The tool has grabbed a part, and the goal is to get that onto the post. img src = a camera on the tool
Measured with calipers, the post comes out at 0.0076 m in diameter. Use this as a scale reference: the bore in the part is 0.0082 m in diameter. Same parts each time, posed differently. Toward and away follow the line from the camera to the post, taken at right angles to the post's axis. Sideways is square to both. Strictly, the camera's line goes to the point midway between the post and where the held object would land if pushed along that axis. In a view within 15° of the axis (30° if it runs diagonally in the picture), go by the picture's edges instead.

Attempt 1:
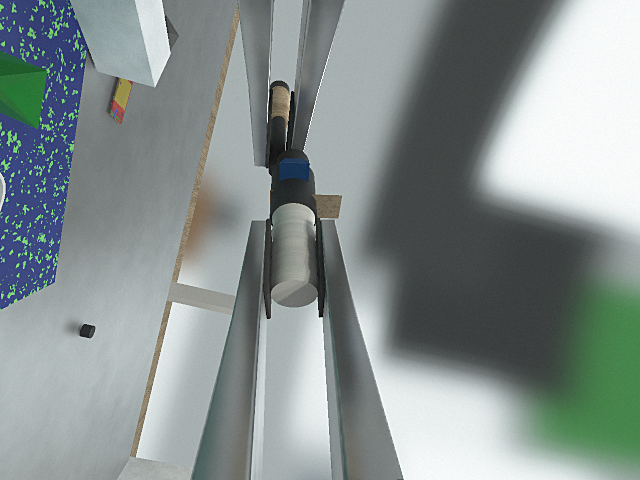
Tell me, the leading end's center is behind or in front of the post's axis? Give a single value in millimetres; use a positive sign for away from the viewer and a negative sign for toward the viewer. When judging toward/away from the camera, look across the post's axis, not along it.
-5.3

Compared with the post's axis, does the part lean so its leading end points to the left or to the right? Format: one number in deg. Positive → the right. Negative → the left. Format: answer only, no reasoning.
0
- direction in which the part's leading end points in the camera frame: [-0.03, -0.74, 0.67]

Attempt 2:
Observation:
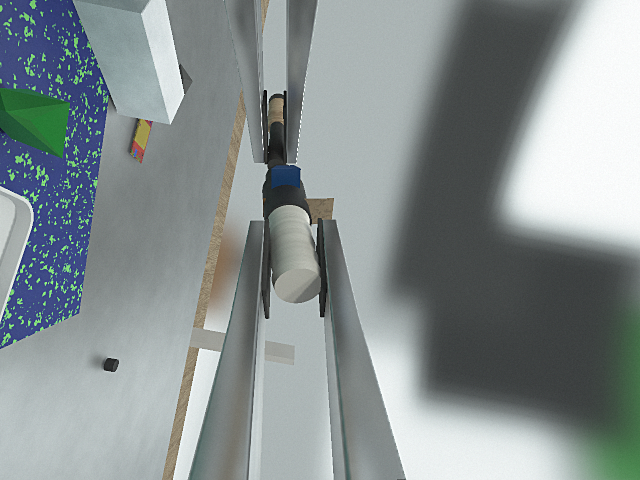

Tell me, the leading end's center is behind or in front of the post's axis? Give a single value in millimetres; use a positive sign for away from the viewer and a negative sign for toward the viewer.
-1.5

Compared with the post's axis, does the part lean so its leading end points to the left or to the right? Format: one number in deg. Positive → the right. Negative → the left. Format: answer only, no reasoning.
-5
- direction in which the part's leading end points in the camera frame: [-0.13, -0.62, 0.78]

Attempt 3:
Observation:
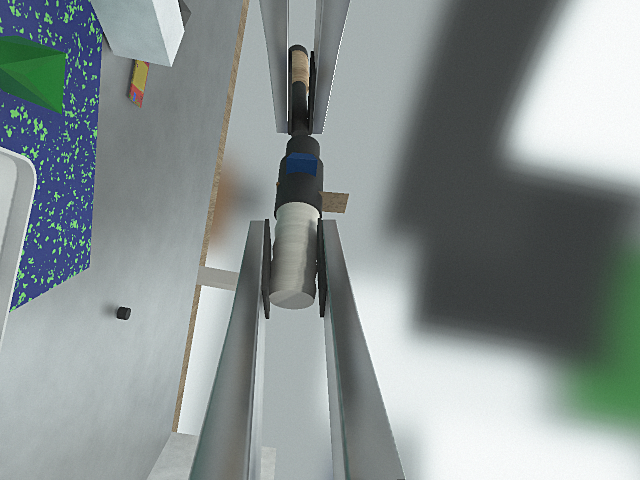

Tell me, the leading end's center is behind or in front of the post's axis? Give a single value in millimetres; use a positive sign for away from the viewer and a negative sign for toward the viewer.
-0.9

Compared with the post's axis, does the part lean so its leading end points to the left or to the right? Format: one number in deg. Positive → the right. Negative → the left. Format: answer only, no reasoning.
5
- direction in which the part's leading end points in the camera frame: [0.05, -0.84, 0.53]

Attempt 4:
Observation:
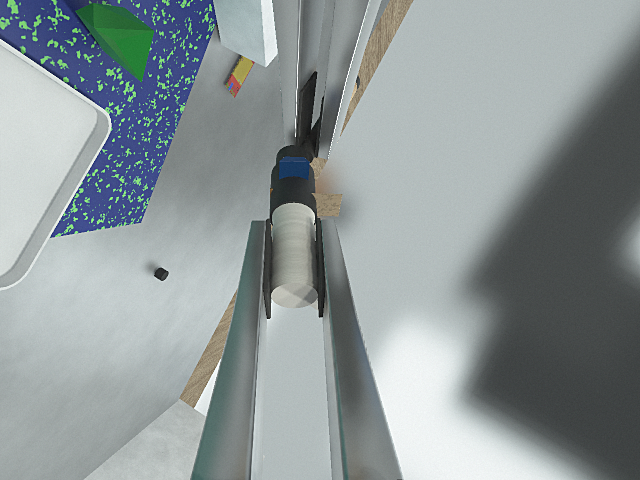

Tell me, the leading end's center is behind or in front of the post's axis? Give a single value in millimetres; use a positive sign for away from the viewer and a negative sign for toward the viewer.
2.3

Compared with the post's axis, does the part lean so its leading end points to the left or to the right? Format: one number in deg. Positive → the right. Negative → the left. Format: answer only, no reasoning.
-20
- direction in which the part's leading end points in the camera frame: [-0.03, -0.77, 0.64]

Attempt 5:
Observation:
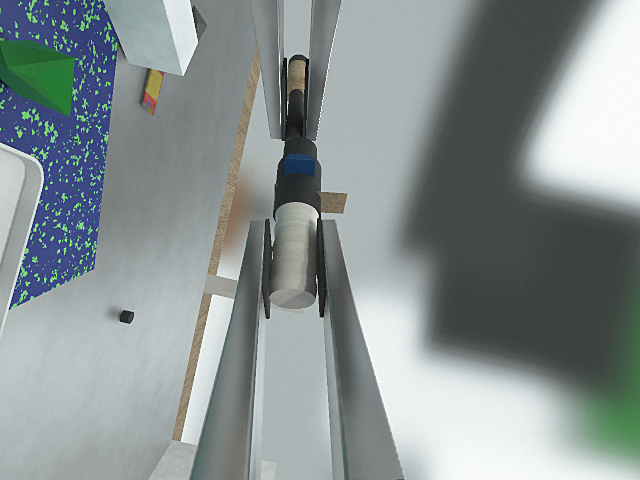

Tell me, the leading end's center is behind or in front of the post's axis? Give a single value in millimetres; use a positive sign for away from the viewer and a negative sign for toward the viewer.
-1.3

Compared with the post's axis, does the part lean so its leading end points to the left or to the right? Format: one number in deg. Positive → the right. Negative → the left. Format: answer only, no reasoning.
0
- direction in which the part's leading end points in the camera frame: [0.03, -0.83, 0.56]

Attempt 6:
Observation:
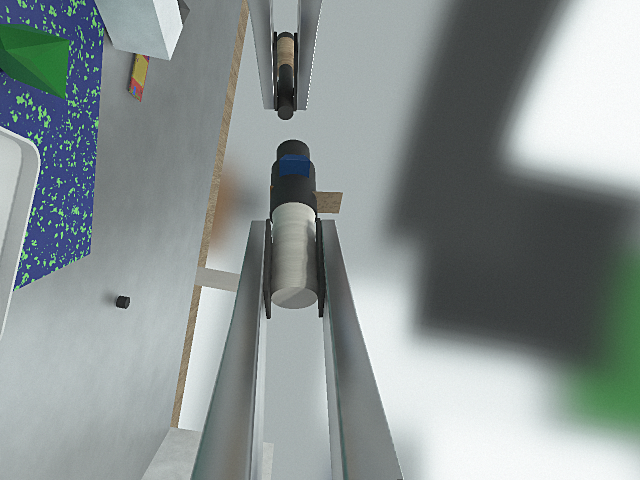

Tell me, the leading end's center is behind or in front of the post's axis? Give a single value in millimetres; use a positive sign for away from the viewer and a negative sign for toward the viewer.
0.2

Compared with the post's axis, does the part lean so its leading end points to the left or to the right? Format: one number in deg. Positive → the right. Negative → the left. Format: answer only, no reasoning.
0
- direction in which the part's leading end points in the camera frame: [-0.03, -0.81, 0.58]

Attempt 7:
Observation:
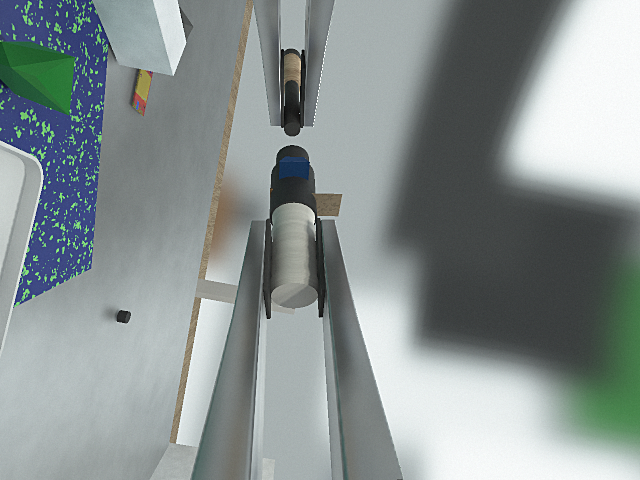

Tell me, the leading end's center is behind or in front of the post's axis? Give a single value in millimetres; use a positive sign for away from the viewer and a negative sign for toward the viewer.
0.0

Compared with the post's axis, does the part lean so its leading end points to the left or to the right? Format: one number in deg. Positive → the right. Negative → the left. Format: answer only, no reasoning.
0
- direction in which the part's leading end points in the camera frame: [-0.03, -0.77, 0.64]
